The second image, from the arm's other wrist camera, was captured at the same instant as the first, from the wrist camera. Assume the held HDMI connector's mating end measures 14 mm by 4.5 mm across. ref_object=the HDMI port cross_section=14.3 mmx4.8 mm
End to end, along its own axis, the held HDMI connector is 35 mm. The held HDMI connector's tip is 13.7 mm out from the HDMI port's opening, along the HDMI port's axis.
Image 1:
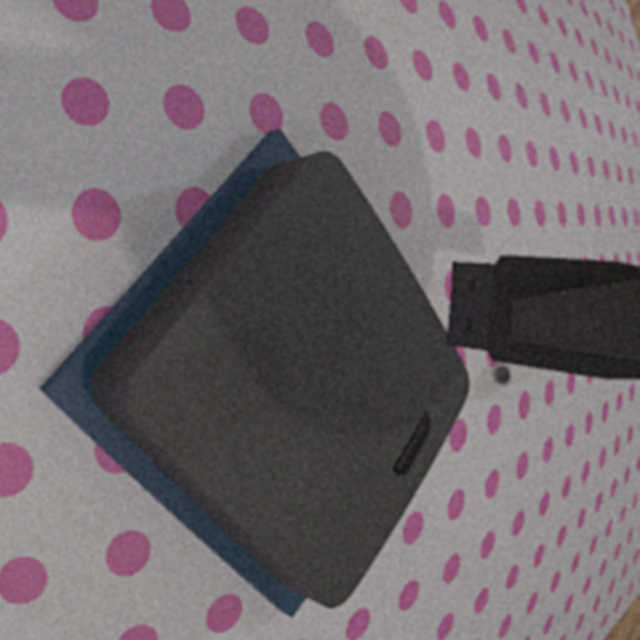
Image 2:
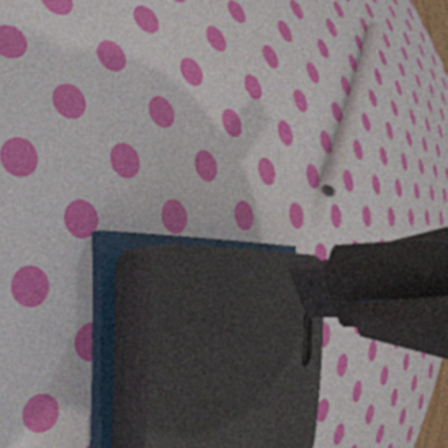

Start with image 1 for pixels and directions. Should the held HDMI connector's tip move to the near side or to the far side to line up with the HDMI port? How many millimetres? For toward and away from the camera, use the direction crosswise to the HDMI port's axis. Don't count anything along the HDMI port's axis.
10.6 mm to the far side
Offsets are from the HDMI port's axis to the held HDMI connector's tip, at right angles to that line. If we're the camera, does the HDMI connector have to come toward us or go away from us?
away from us
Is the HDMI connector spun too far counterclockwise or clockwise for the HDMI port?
Counterclockwise
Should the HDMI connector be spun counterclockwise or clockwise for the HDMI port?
Clockwise
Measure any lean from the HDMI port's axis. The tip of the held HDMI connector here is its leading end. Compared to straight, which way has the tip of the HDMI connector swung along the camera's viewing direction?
Toward the camera
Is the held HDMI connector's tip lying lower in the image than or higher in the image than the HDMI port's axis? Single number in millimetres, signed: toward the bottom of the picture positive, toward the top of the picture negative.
-26.2
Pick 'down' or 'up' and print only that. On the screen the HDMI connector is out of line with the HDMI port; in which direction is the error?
up
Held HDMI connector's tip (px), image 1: [454, 303]
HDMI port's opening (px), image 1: [414, 446]
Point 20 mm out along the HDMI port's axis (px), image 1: [500, 461]
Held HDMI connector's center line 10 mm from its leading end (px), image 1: [506, 308]
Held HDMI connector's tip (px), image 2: [300, 286]
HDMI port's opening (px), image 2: [307, 339]
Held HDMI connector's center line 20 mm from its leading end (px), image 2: [387, 286]
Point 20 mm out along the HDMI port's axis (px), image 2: [371, 345]
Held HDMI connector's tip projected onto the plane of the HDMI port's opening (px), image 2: [253, 287]
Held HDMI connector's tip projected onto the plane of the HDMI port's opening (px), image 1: [394, 304]
